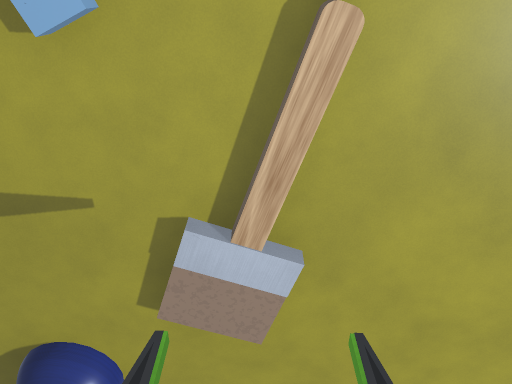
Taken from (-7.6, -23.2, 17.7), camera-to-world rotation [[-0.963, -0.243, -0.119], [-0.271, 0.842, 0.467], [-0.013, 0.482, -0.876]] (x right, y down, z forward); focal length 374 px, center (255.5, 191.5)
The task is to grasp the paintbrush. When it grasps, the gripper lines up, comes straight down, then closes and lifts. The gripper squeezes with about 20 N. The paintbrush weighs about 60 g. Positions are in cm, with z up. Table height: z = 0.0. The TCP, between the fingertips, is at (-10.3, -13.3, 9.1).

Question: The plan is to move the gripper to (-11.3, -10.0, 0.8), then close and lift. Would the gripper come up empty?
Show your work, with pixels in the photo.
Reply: Open fingertips: (207, 258) and (312, 259)
Their height above the table: 0.8 cm
Way in: a finger hits the paintbrush at (204, 266).
Answer: Yes
